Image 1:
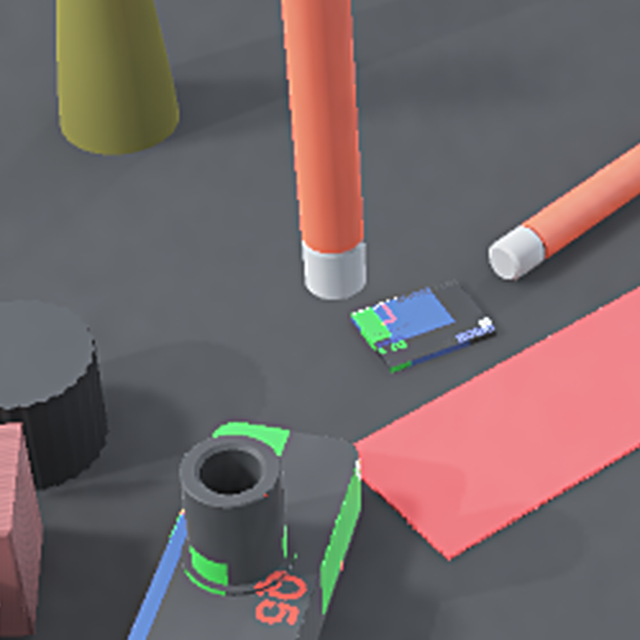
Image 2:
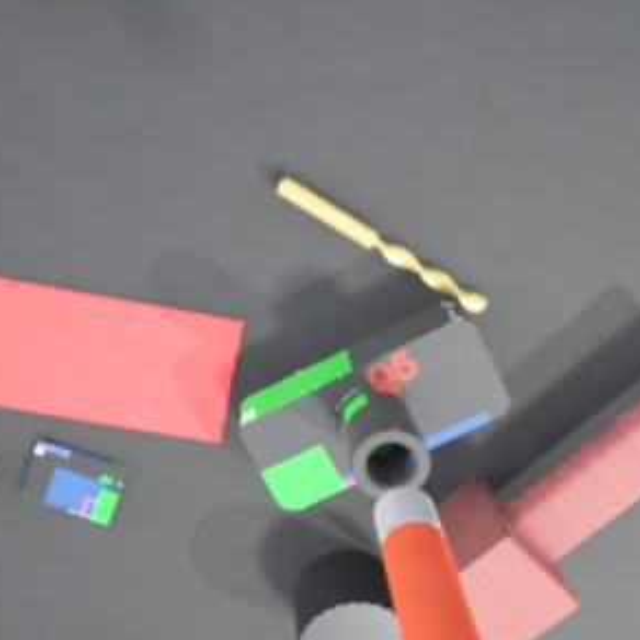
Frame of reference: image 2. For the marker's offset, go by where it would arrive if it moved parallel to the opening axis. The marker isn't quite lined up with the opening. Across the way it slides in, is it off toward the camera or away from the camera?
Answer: toward
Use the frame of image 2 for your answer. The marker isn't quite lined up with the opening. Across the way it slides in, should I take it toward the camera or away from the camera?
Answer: away
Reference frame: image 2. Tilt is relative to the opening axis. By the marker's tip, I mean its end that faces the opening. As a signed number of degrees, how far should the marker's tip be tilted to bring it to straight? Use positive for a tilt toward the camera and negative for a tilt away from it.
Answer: -2.3°
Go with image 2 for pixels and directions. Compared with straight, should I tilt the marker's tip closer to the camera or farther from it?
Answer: Farther from the camera.
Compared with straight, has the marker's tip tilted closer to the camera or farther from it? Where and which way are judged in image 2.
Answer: Closer to the camera.
